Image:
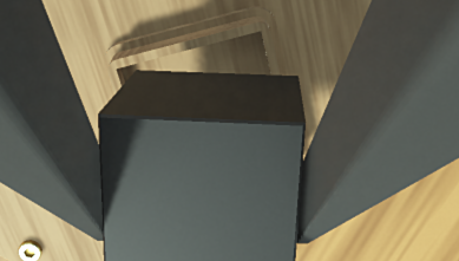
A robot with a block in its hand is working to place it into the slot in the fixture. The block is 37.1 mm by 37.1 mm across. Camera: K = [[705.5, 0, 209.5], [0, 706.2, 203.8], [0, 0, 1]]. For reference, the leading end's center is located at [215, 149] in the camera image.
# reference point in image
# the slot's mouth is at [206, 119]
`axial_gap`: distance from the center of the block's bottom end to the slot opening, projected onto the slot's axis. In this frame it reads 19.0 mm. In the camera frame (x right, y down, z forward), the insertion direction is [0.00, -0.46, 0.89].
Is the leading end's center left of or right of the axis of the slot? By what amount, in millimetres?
2.0 mm right

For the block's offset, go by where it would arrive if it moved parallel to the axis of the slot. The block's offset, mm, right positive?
2.0 mm

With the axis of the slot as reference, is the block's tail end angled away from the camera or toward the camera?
toward

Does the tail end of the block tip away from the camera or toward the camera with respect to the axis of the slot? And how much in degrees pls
5° toward

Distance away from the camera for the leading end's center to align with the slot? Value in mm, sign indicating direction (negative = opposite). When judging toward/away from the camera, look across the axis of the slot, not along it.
-0.7

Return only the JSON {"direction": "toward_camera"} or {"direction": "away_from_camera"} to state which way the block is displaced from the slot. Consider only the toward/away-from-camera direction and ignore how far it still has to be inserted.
{"direction": "away_from_camera"}

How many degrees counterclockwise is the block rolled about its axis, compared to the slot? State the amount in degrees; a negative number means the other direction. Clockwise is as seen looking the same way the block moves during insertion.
-16

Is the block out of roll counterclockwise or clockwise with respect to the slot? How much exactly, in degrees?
16° clockwise

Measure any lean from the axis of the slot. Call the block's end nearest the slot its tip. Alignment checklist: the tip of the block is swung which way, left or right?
right

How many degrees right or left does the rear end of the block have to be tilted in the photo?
5° right.
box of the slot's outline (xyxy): [115, 30, 291, 197]
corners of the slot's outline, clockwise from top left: [115, 68], [261, 30], [291, 165], [158, 197]
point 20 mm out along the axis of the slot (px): [206, 148]
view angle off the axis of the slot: 20°
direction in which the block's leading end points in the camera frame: [0.08, -0.38, 0.92]
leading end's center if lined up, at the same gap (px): [206, 147]
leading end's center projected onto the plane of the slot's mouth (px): [214, 121]
